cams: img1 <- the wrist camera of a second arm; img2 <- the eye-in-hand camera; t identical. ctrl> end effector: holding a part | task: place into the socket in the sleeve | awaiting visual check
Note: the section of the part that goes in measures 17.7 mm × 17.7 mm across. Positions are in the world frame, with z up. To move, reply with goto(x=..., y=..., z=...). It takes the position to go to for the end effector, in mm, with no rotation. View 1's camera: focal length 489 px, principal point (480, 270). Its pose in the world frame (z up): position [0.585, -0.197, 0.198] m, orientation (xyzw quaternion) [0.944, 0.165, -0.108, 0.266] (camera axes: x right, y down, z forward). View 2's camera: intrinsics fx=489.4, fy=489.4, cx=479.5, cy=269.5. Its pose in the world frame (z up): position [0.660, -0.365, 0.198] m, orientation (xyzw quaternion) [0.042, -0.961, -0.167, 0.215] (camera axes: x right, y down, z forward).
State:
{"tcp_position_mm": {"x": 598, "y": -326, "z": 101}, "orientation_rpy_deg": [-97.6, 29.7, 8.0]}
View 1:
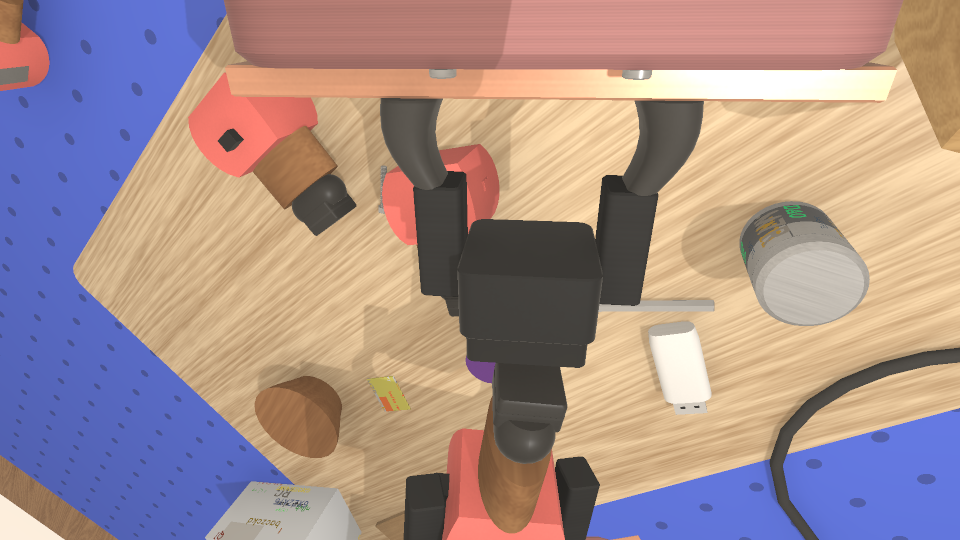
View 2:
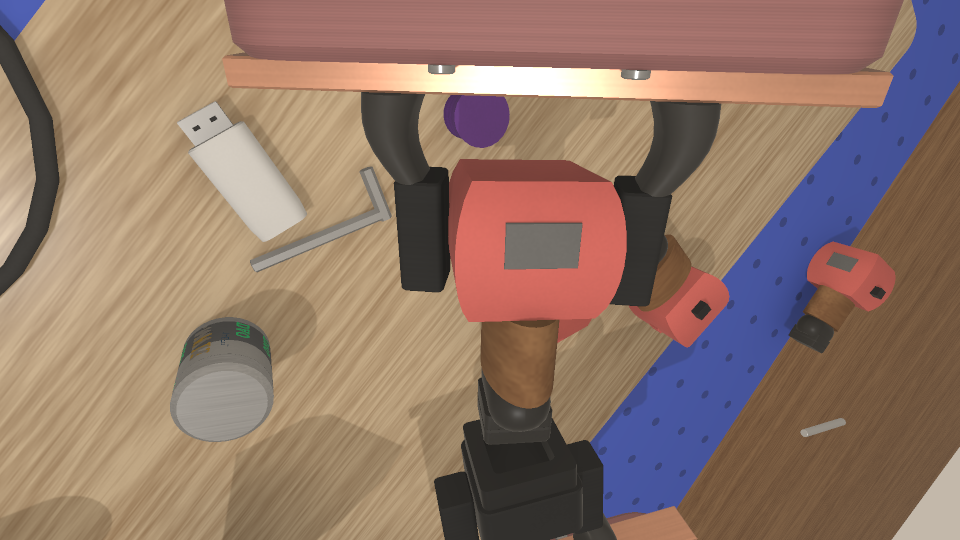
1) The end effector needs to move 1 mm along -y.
goto(x=598, y=-327, z=101)
